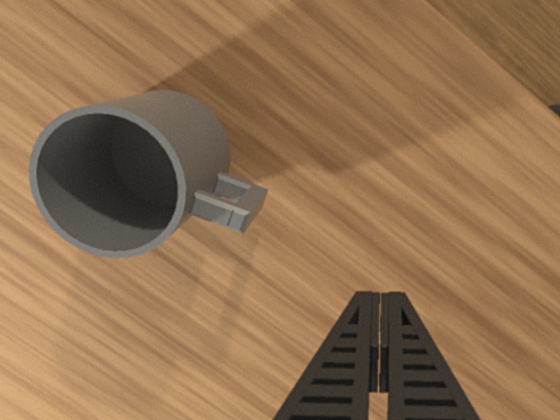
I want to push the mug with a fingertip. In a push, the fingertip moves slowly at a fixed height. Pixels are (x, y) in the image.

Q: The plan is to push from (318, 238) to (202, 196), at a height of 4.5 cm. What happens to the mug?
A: It slides along with almost no turn.
